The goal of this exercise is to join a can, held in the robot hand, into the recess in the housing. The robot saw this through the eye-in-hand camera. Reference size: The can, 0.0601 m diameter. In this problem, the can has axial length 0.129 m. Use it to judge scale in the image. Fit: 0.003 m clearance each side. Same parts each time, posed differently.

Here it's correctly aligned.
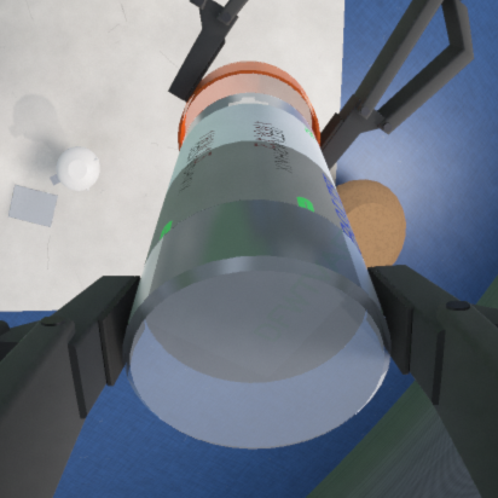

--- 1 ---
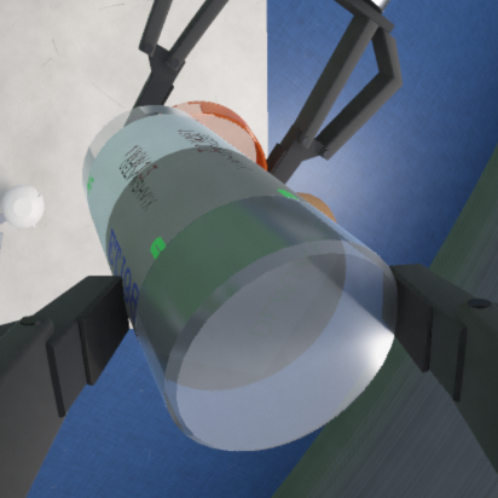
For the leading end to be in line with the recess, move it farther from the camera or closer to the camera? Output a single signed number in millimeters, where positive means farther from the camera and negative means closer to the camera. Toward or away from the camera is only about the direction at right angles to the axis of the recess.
21.8
